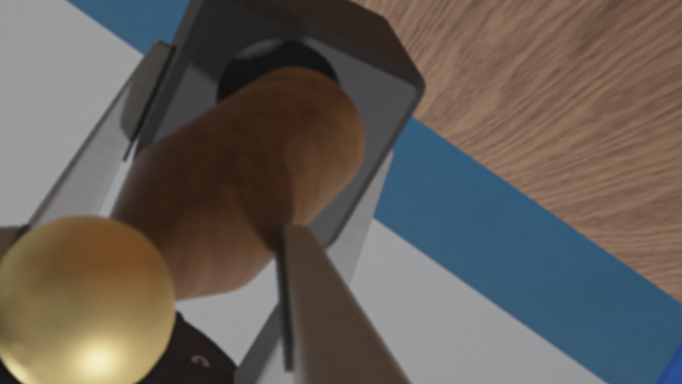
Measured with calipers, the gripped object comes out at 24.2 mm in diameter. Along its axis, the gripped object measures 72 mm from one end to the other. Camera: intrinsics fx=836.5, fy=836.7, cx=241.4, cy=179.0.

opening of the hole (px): (278, 101)
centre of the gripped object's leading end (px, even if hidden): (301, 132)
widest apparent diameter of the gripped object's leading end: 131 px
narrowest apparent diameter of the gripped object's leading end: 110 px
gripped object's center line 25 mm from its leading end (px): (233, 187)
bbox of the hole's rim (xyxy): [215, 39, 341, 158]
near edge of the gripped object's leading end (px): (294, 69)
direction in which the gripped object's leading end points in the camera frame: [0.48, -0.38, 0.79]
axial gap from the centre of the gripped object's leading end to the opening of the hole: 16.5 mm
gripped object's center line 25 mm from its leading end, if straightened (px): (313, 196)
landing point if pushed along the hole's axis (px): (295, 99)
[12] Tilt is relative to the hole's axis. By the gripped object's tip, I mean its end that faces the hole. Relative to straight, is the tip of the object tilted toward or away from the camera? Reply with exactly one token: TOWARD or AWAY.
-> AWAY
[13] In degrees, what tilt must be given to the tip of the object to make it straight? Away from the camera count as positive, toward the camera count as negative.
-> -6°
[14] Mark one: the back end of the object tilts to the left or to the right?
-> left
